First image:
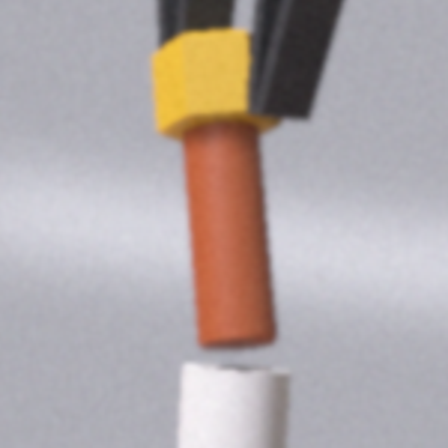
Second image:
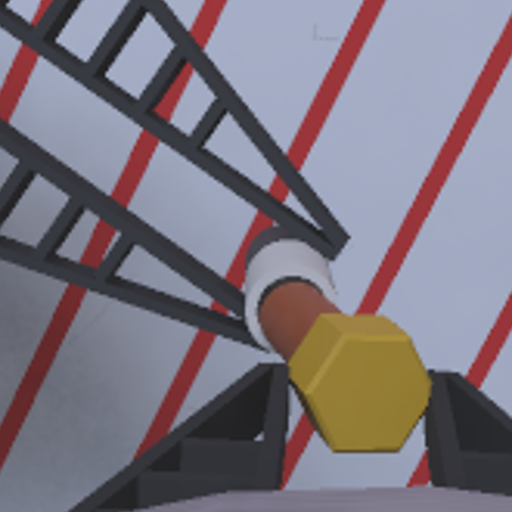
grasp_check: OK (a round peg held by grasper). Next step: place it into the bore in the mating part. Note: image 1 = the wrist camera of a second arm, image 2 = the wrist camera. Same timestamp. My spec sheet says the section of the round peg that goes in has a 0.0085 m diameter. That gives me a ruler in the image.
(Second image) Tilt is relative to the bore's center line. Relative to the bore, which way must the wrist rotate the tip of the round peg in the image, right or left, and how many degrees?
Right, 12 degrees

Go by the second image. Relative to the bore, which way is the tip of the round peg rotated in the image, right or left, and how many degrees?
Left, 12 degrees

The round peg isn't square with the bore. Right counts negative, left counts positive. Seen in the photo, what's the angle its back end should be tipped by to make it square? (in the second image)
12°
